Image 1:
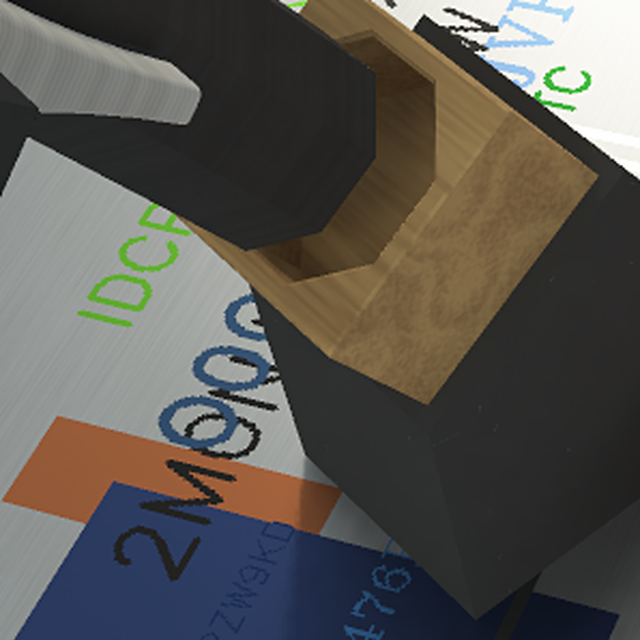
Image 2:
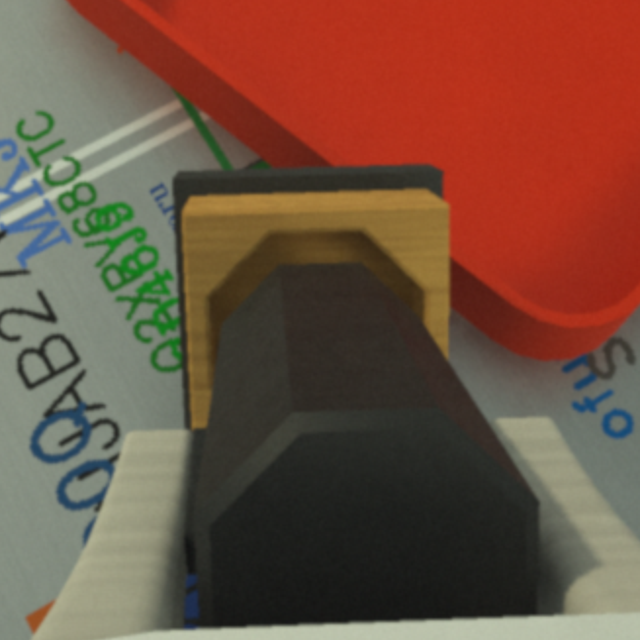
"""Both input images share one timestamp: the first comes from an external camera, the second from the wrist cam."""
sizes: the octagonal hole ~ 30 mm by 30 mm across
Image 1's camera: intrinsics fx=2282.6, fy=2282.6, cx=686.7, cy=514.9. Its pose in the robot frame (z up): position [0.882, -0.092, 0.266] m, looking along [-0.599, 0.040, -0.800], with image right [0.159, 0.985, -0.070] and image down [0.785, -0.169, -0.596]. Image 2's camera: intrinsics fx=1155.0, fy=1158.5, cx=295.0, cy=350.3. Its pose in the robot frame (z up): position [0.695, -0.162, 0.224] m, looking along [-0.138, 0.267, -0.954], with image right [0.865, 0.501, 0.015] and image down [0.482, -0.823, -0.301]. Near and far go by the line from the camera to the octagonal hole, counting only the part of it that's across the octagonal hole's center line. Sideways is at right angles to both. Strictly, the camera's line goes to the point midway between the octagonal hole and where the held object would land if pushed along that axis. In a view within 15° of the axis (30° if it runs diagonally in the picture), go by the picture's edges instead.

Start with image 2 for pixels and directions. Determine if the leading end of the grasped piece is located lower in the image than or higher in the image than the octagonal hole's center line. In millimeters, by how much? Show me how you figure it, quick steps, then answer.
Tip at (321, 358), octagonal hole at (318, 340)
Gap along the axis ≈ 6.7 mm
Pushed straight in, it lands at (319, 347)
Its miss has a component of 6.7 px down in the image
Scale that way ≈ 7.03 px/mm
Offset = 6.7 / 7.03 = 1.0 mm
=> Lower, 1.0 mm
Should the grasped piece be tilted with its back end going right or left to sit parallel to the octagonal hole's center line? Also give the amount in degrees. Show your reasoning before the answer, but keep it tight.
Tip at (321, 358)
50 mm back along its center line: (350, 491)
If it were straight, that would be at (352, 489)
The difference has a component of 1.8 px left
At about 10.94 px/mm, that's 1.8 / 10.94 = 0.2 mm
Its back end leans asin(0.2 / 50) = 0° that way
=> 0°
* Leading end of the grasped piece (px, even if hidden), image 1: (290, 143)
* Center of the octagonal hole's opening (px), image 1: (327, 157)
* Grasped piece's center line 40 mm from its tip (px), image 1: (60, 4)
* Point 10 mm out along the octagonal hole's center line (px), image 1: (278, 127)
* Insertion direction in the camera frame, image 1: [0.44, 0.22, 0.87]
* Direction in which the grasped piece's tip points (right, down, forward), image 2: [-0.03, -0.23, 0.97]
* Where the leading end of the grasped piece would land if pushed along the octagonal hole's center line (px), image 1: (323, 163)
